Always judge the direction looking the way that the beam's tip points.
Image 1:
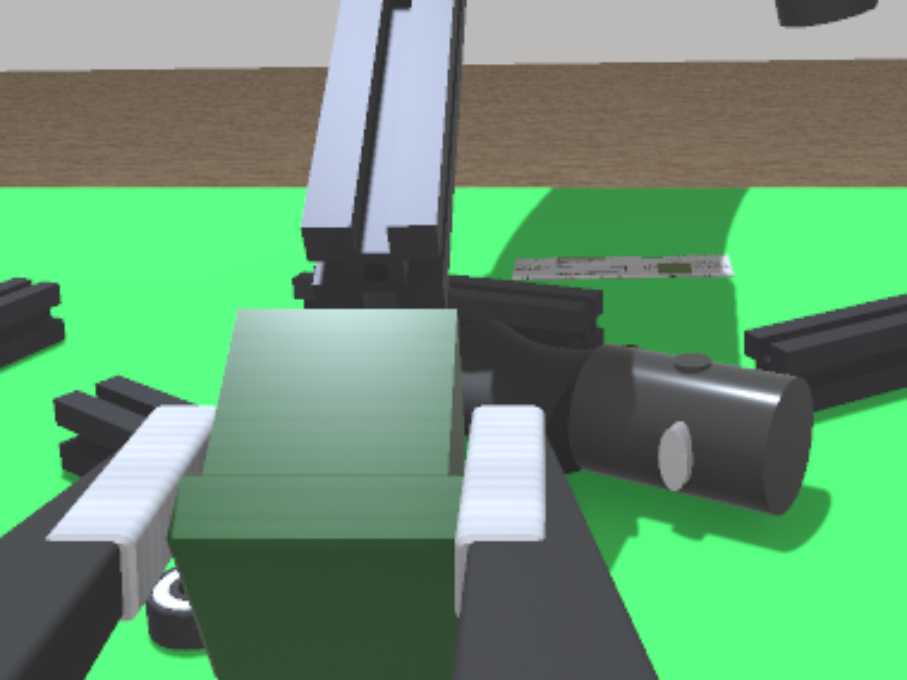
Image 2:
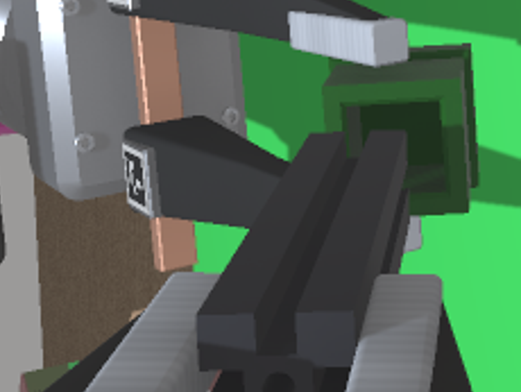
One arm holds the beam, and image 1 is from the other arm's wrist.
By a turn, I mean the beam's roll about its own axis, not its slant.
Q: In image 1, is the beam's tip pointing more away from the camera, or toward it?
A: Toward
